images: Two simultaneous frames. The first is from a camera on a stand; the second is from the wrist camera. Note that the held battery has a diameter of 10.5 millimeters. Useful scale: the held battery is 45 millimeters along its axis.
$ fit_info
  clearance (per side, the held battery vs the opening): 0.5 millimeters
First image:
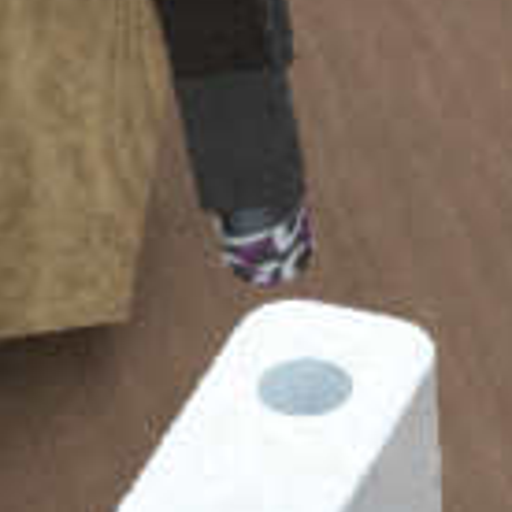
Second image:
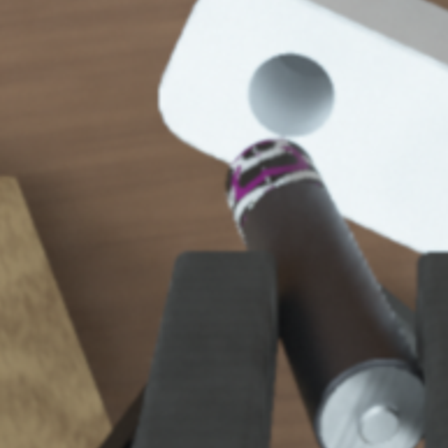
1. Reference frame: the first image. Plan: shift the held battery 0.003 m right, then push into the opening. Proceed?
No. Tilt the held battery's back end 5 degrees right and 19 degrees farther from the camera, pivoting on its leading end. Then make that move, and guide it straight in.
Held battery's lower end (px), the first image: [268, 248]
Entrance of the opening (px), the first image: [304, 387]
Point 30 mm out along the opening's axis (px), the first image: [291, 177]
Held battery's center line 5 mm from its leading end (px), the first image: [262, 224]
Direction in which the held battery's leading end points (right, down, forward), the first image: [0.17, 0.58, 0.80]
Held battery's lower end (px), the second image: [270, 178]
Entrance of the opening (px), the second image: [291, 95]
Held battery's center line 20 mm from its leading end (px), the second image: [310, 269]
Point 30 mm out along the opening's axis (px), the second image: [257, 185]
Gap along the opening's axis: 0.020 m
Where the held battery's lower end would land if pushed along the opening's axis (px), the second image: [291, 118]
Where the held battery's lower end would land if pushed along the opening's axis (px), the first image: [278, 389]
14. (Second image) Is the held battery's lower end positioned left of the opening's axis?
No
